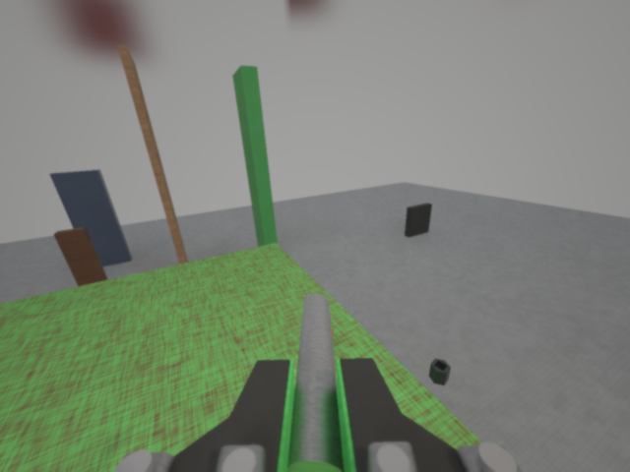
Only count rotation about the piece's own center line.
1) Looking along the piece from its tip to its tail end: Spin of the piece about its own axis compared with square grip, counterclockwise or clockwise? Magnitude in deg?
15 deg counterclockwise
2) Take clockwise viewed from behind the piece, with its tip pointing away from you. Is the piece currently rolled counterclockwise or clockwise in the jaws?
Clockwise
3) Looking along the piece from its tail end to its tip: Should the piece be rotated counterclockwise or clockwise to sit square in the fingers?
Counterclockwise
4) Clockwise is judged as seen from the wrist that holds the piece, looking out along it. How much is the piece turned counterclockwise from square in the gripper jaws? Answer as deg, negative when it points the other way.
-15
